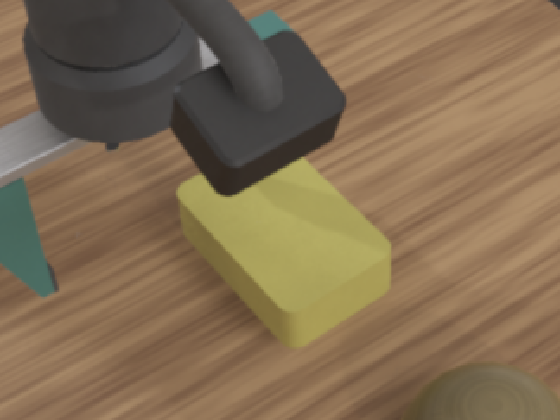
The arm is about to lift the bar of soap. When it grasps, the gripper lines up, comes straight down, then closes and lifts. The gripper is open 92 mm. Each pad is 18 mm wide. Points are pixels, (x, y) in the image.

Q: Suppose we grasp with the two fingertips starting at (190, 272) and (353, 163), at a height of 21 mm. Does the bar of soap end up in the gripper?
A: Yes.
